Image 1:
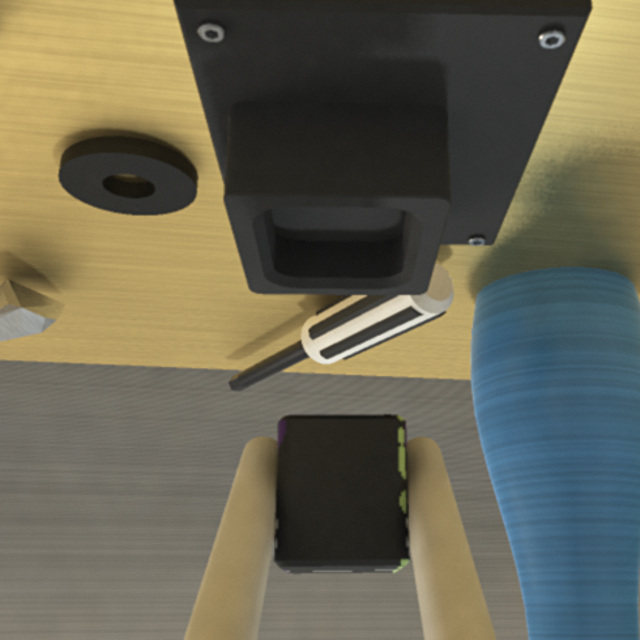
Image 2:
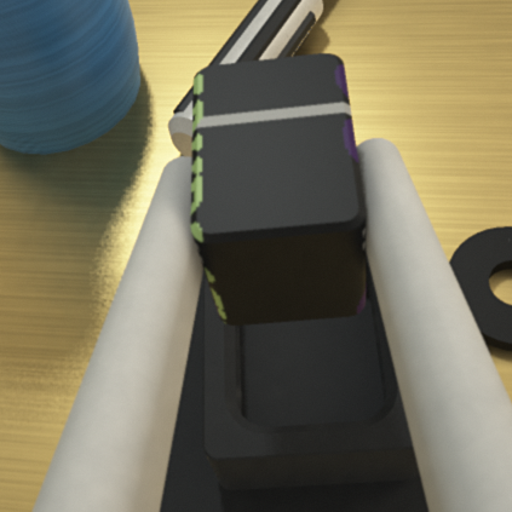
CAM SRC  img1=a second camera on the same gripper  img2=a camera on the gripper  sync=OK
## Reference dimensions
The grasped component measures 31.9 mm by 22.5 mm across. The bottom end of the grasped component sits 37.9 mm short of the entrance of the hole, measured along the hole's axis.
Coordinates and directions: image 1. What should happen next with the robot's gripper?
It's lined up and straight, so guide it straight in.
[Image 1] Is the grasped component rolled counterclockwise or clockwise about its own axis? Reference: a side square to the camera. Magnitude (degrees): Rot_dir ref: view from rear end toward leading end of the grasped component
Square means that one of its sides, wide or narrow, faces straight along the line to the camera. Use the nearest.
0 degrees
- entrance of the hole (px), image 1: (338, 252)
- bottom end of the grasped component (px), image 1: (342, 431)
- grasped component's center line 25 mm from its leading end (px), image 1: (341, 569)
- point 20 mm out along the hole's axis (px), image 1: (337, 344)
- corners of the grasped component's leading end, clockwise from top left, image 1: (282, 414), (401, 414), (392, 445), (292, 445)
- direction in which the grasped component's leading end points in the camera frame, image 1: [-0.01, -0.93, 0.36]
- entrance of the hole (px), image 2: (305, 327)
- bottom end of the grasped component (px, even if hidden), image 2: (286, 235)
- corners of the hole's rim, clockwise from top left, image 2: (231, 252), (365, 240), (391, 415), (235, 425)
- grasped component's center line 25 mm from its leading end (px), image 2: (271, 136)
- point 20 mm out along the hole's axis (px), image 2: (299, 278)
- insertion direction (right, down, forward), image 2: [0.12, 0.59, 0.80]
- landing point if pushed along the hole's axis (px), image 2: (300, 337)
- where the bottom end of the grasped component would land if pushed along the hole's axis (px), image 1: (343, 248)
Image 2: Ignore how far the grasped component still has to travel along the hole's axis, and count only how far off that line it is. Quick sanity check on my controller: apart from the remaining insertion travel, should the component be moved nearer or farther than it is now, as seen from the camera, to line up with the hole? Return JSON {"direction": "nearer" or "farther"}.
{"direction": "farther"}
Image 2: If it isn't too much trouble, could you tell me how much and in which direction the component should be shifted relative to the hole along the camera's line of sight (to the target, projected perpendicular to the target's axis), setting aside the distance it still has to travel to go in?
2 mm away from the camera
